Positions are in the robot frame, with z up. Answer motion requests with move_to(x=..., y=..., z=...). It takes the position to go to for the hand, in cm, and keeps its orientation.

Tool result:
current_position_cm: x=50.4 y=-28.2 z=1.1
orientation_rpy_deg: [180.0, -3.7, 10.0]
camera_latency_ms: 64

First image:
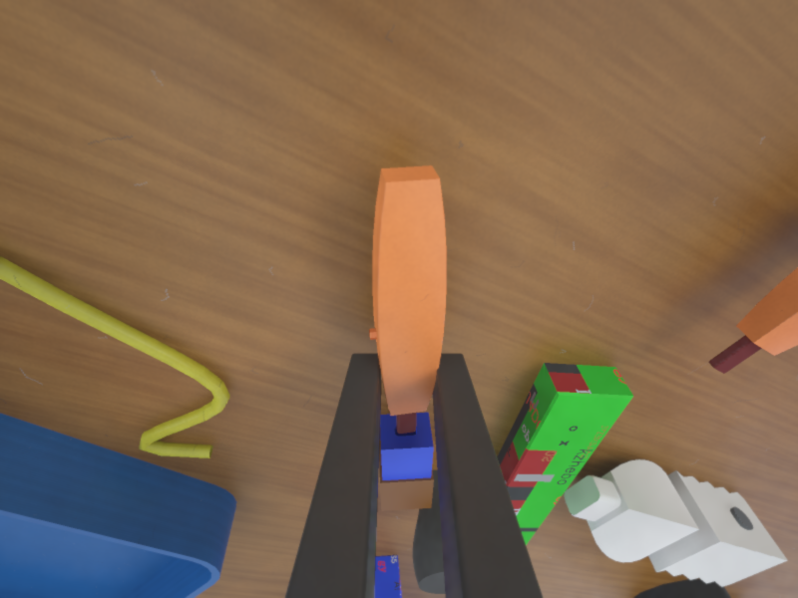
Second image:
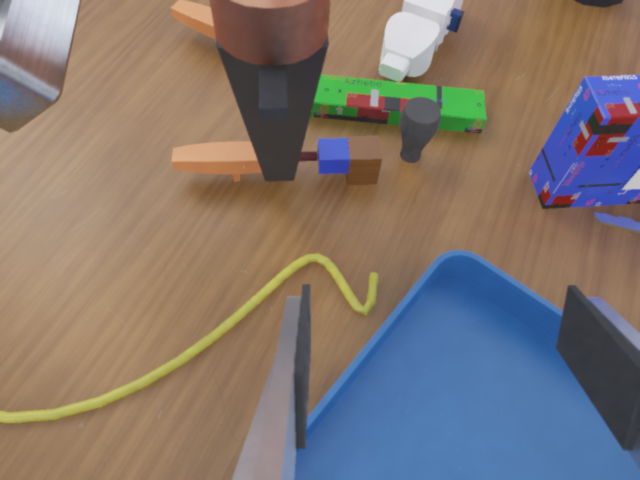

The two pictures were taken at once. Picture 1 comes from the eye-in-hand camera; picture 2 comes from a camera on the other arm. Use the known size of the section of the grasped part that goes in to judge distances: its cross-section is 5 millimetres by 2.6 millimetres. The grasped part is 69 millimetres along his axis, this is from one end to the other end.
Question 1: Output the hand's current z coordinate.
1.1 cm
